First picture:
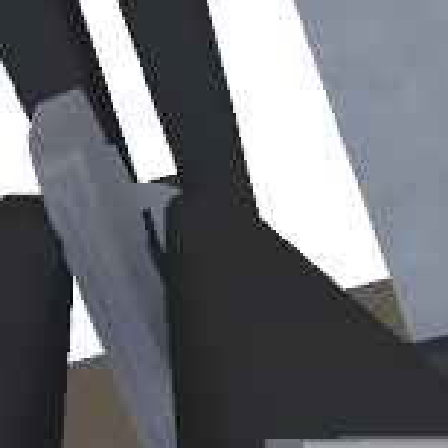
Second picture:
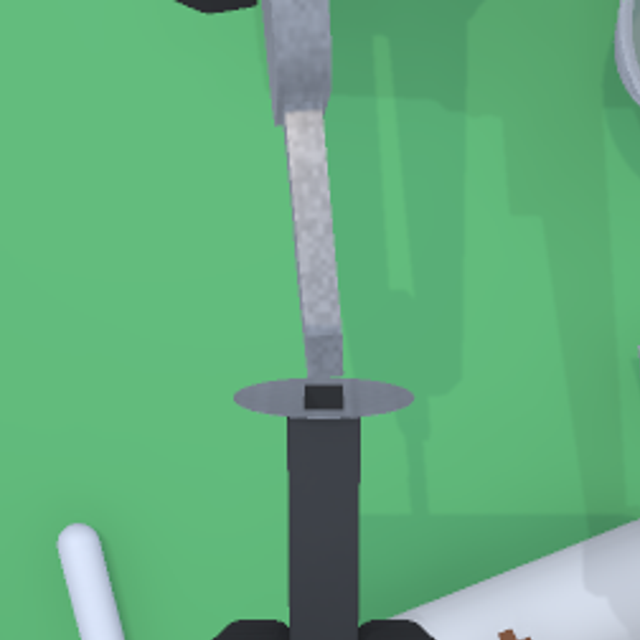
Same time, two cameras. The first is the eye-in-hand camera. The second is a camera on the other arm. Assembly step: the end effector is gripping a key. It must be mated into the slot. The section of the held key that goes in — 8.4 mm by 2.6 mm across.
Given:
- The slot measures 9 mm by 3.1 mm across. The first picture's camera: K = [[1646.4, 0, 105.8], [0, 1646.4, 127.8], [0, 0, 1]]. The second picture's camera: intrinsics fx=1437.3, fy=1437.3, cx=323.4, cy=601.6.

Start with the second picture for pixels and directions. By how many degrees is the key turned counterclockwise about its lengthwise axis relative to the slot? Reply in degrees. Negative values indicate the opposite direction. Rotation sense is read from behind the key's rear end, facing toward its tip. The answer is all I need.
3
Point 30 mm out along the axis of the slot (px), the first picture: (101, 302)
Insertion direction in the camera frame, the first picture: [0.15, -0.04, 0.99]

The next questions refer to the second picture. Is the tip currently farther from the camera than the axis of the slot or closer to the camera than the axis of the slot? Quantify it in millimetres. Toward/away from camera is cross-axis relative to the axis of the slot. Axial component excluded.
Closer, 7.7 mm

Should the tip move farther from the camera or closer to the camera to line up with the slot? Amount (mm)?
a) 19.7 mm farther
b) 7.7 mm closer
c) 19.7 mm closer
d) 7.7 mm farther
d
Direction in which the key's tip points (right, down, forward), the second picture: [0.09, 0.98, 0.19]
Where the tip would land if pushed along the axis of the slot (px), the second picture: (325, 420)
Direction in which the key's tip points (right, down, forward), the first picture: [0.01, -0.17, 0.98]
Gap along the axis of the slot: 3.3 mm

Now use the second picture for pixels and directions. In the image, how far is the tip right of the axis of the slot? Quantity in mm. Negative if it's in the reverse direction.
0.1

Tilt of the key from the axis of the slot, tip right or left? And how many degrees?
Right, 5 degrees
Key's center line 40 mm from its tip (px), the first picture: (119, 300)
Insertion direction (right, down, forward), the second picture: [0.00, 0.93, 0.36]
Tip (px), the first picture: (118, 183)

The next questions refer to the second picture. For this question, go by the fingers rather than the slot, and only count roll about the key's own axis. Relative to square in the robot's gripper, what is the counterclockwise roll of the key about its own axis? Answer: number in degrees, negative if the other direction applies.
21
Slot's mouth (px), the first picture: (147, 257)
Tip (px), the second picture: (325, 376)
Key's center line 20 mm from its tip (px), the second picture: (299, 92)
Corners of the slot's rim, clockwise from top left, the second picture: (304, 384), (342, 384), (344, 410), (303, 410)

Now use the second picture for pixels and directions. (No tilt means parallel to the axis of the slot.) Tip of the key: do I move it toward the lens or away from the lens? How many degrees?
Away from the lens, 10°

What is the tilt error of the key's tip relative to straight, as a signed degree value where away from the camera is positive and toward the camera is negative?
-10°
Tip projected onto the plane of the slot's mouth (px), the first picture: (122, 181)
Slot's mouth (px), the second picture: (323, 397)
